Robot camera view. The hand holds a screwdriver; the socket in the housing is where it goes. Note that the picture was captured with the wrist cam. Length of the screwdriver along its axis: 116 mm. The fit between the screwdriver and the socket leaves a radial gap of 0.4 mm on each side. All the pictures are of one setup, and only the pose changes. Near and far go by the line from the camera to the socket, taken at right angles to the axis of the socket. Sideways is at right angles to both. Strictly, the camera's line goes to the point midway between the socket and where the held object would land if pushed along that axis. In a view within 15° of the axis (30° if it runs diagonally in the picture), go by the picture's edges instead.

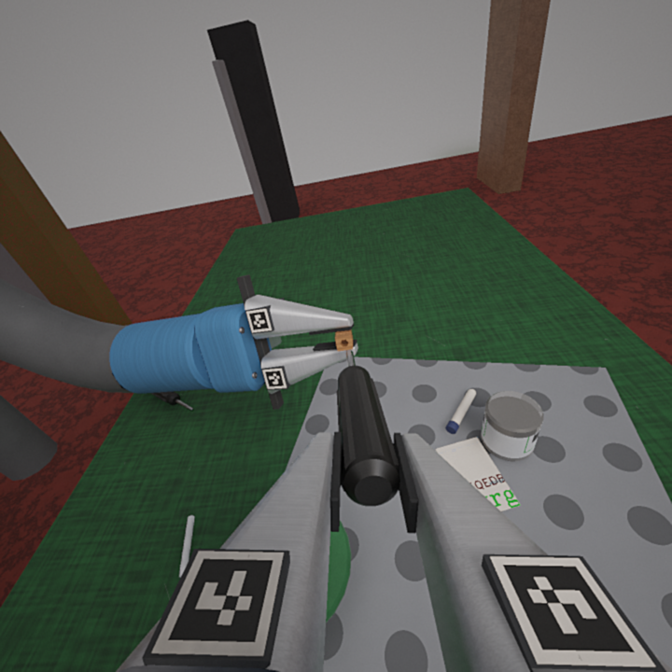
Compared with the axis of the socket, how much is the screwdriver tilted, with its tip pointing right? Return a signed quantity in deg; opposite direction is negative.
-2.8
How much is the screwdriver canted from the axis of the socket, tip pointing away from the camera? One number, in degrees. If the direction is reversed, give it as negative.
0.4
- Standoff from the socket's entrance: 11.5 mm

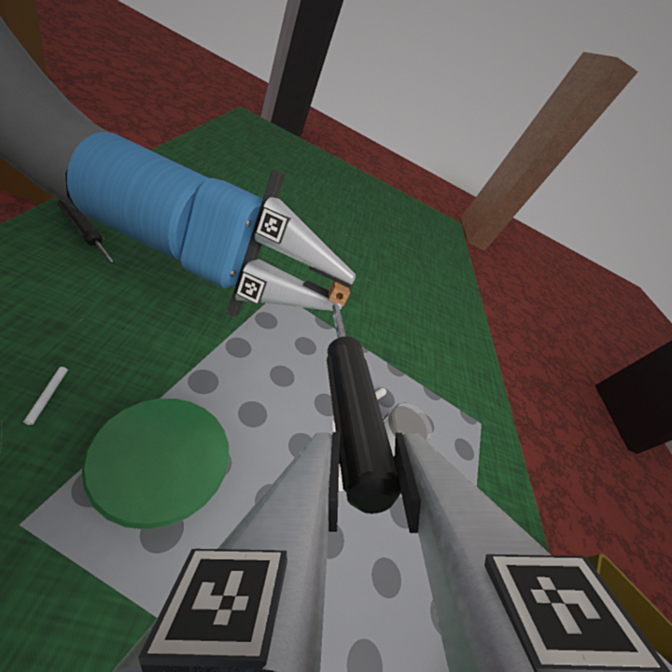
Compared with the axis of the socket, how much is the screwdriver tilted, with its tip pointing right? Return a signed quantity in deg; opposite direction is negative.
-3.6
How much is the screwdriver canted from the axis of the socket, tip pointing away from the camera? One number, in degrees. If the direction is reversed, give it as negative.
-10.6
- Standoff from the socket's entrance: 23.2 mm

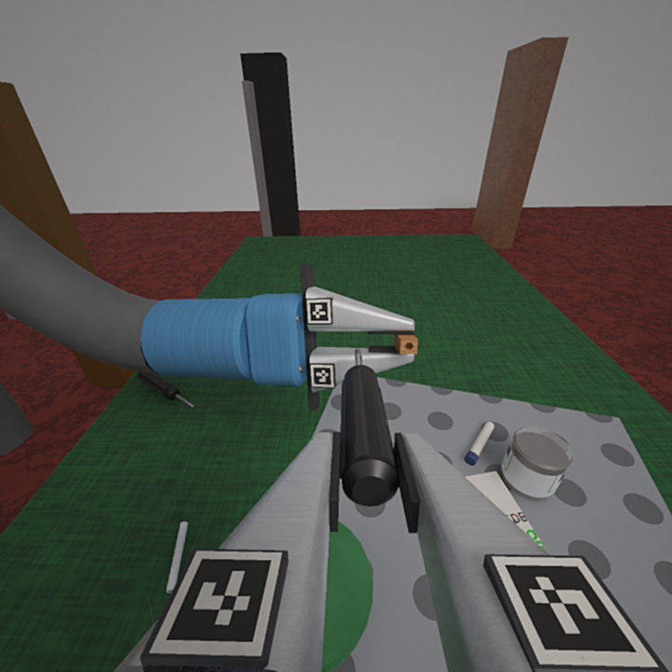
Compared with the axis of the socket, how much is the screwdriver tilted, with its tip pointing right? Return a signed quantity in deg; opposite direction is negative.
3.6
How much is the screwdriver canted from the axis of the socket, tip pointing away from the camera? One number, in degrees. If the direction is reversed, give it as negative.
-3.6
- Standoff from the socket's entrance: 1.3 mm

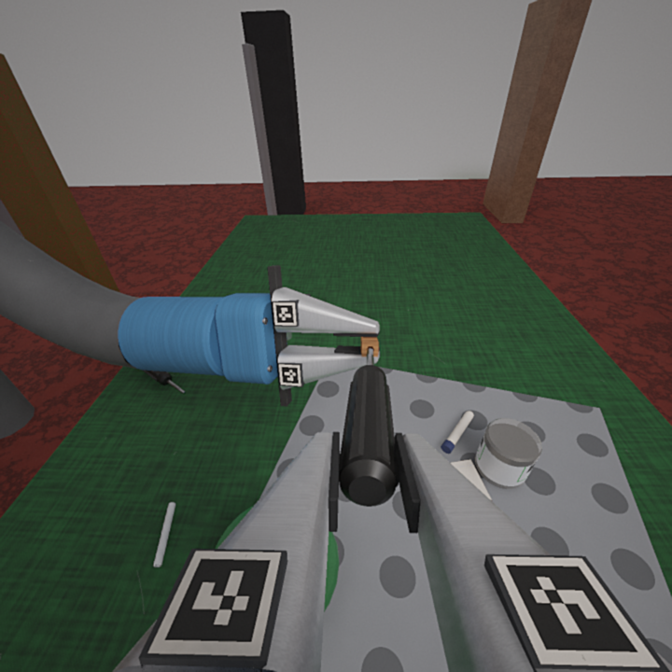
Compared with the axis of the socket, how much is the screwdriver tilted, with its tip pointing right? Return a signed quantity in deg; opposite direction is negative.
4.3
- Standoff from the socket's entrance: 6.9 mm

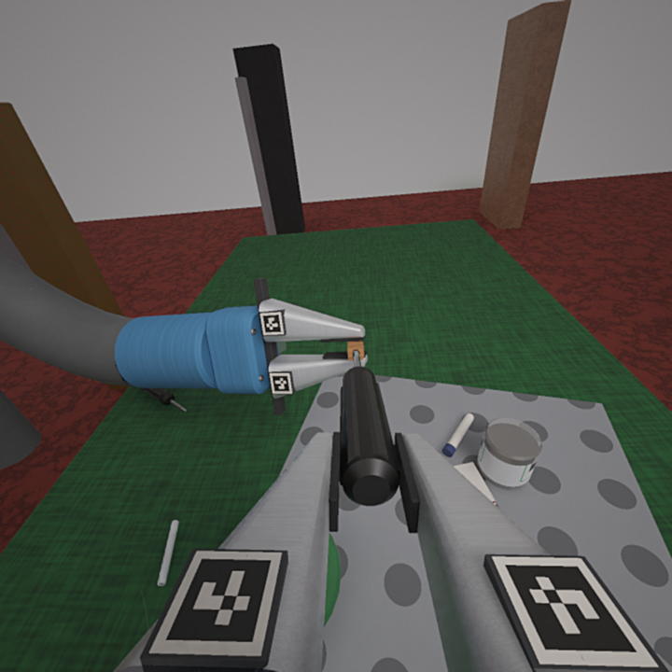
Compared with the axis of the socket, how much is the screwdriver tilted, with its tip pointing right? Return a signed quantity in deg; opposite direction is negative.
-0.6
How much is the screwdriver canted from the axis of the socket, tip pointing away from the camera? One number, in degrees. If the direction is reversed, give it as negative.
-2.3
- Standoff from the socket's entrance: 10.5 mm

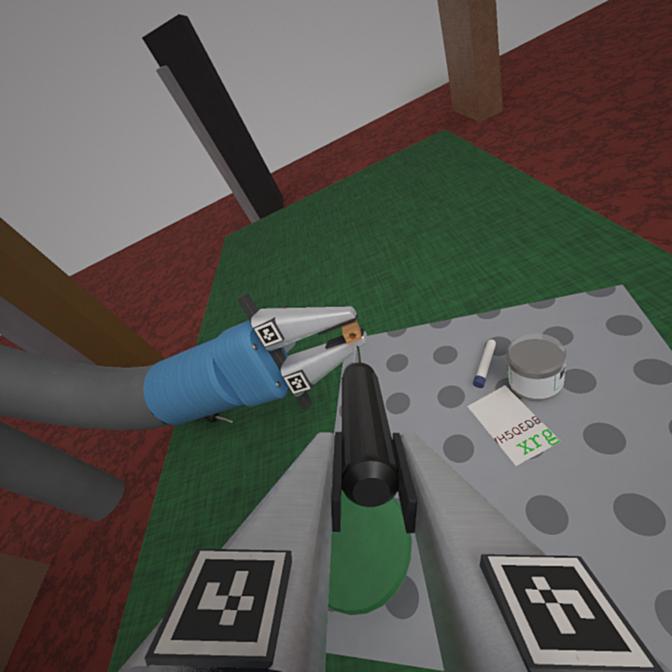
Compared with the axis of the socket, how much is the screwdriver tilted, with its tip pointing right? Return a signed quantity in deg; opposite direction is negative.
0.8
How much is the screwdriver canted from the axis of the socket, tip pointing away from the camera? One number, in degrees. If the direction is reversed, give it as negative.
3.1
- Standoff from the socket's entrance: 20.1 mm

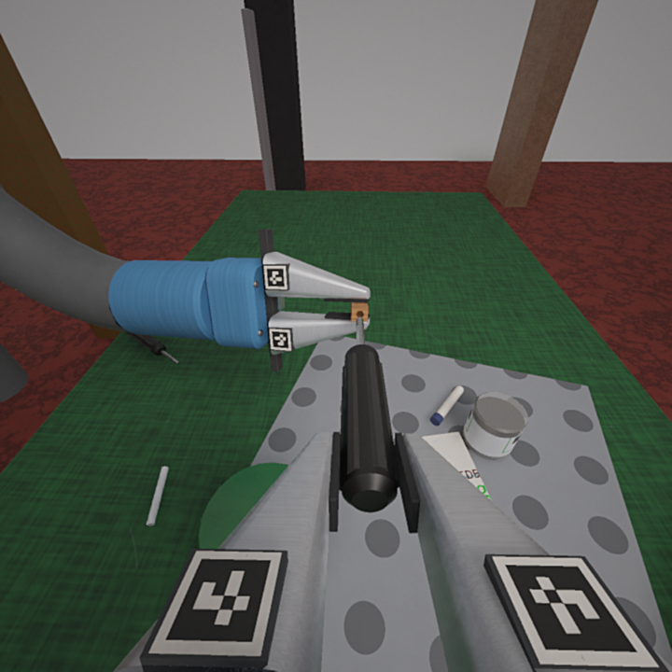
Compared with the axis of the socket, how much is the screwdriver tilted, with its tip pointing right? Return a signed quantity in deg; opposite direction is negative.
1.8
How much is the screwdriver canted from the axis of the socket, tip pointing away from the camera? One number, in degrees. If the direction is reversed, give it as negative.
-9.9
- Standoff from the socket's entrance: 16.0 mm

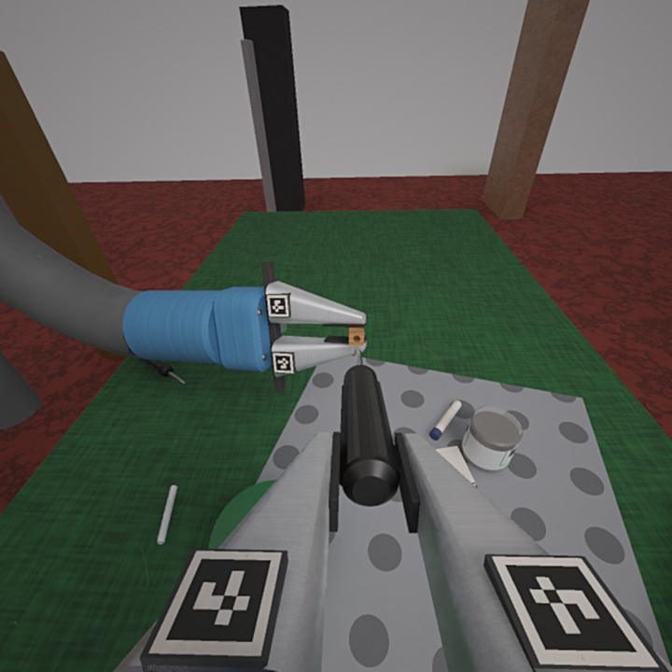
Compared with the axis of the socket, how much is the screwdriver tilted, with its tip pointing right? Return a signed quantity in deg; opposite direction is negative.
0.0
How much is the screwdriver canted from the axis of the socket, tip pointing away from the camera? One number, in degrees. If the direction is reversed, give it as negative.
0.0
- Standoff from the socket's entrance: 24.8 mm
